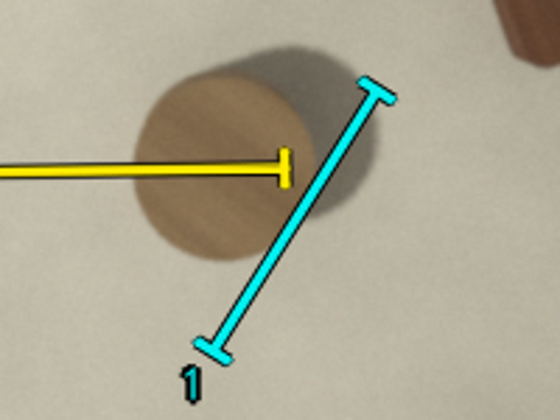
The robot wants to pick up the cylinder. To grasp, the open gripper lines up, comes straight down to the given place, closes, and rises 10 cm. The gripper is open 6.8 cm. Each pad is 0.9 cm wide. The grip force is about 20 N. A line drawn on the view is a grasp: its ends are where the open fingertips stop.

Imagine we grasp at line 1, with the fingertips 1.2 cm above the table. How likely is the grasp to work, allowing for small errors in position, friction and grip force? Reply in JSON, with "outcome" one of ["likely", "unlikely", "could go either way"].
{"outcome": "unlikely"}
